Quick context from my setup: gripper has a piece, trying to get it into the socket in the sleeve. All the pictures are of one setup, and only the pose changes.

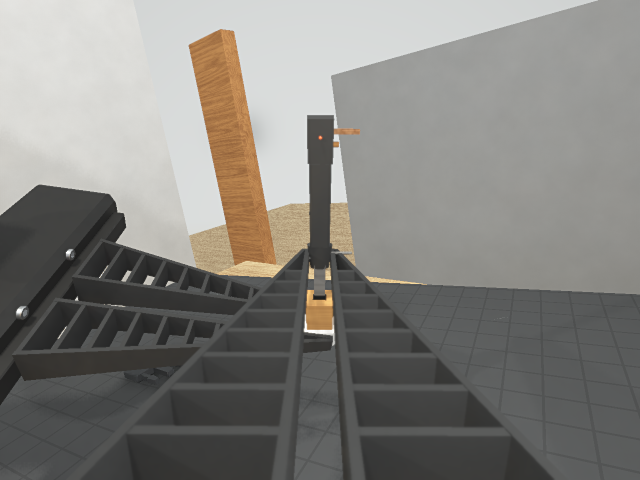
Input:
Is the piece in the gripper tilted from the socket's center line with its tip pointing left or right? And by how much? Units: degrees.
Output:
0°
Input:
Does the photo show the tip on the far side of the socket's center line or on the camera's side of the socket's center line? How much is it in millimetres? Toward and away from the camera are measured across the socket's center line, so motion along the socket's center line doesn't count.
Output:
0.0 mm
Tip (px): (319, 293)
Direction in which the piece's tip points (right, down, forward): [0.00, 0.81, 0.59]

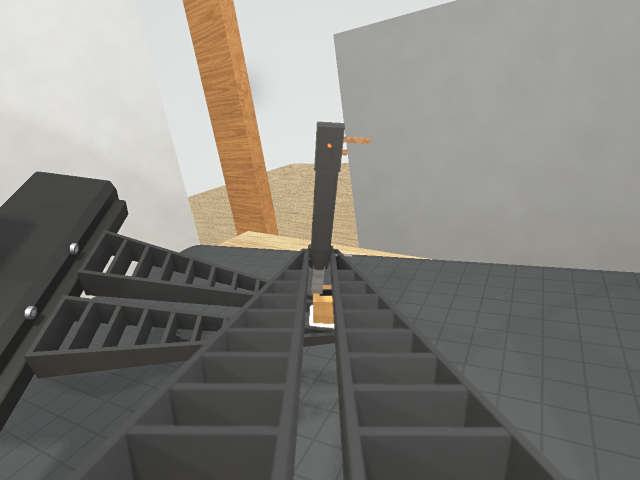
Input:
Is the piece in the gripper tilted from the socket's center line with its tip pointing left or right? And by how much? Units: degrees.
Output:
Left, 3°
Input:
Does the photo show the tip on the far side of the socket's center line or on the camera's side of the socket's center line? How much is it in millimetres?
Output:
Far side, 0.3 mm
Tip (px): (316, 291)
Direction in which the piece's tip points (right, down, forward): [-0.06, 0.75, 0.66]

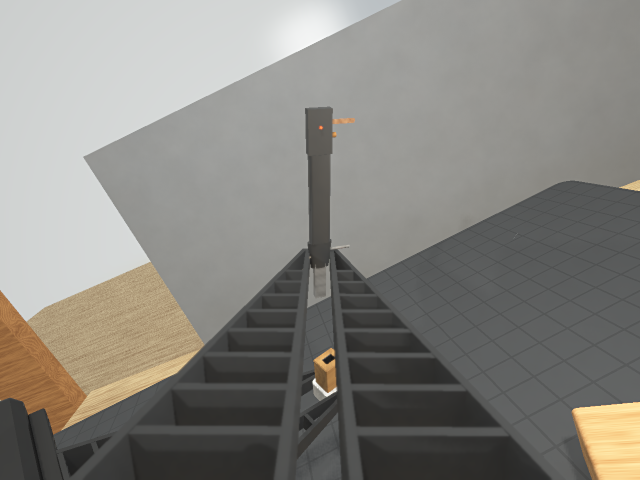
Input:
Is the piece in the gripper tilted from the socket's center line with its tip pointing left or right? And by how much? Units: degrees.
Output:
Left, 3°
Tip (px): (319, 295)
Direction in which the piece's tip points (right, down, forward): [0.00, 0.88, 0.47]

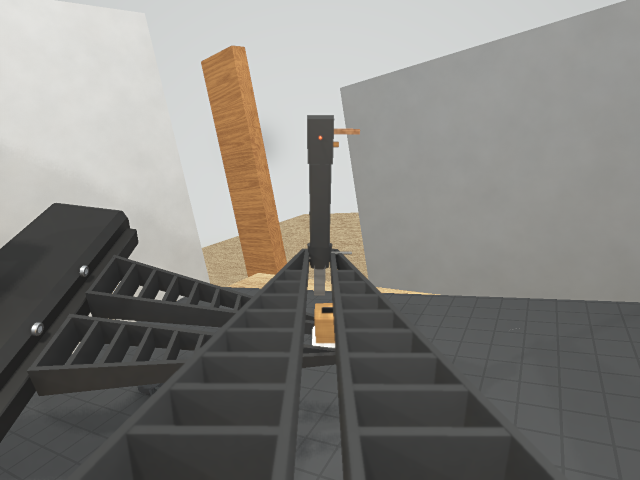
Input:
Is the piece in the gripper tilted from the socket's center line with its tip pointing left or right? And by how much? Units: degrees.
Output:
Left, 2°
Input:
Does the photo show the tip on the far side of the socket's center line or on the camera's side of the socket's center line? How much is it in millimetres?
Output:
Far side, 3.1 mm
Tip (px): (319, 293)
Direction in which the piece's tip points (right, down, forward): [0.00, 0.81, 0.59]

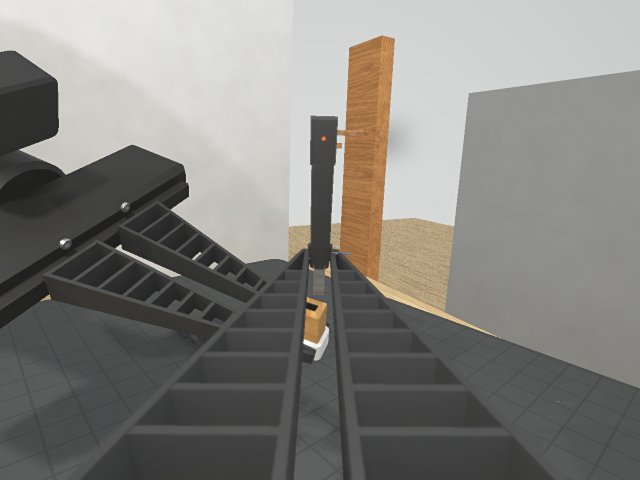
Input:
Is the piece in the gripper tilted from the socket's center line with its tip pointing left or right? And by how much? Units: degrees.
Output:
Right, 1°
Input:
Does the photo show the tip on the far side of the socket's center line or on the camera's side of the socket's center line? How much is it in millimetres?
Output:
Far side, 6.7 mm
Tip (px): (318, 292)
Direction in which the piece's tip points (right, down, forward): [-0.03, 0.80, 0.60]

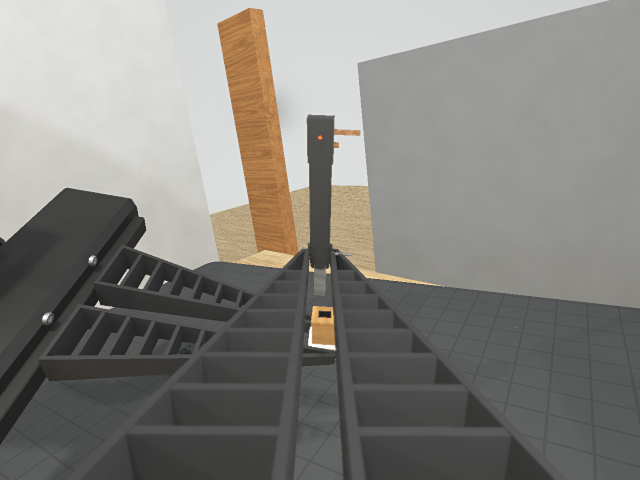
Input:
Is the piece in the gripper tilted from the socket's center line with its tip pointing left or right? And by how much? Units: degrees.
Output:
0°
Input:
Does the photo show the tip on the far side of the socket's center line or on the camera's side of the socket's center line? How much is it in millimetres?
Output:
Far side, 1.2 mm
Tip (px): (319, 293)
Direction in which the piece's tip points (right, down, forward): [0.00, 0.81, 0.59]

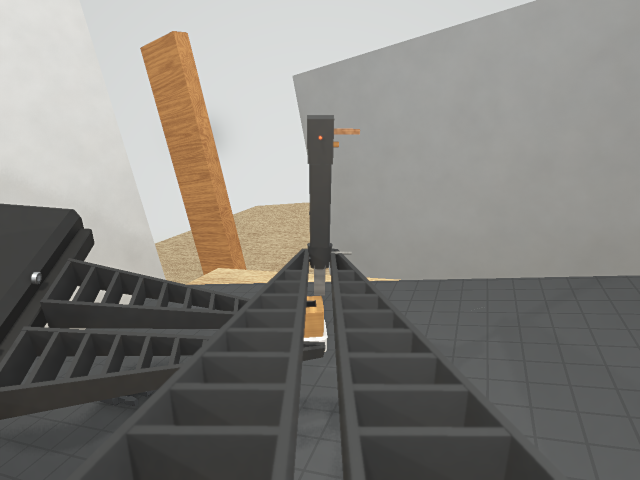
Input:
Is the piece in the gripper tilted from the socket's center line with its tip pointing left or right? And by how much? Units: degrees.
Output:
0°
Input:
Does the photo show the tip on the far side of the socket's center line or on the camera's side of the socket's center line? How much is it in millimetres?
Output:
Far side, 4.5 mm
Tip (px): (319, 293)
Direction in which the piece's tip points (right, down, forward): [0.00, 0.81, 0.59]

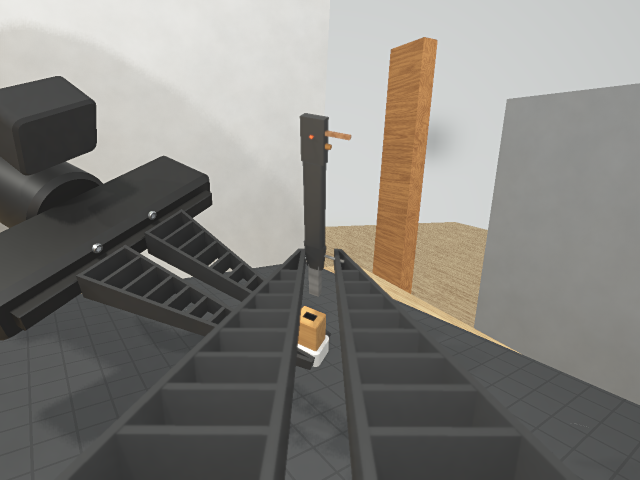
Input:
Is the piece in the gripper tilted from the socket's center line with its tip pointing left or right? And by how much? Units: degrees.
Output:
0°
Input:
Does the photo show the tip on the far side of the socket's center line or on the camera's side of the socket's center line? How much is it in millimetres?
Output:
Far side, 1.4 mm
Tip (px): (315, 293)
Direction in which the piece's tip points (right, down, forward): [0.00, 0.81, 0.59]
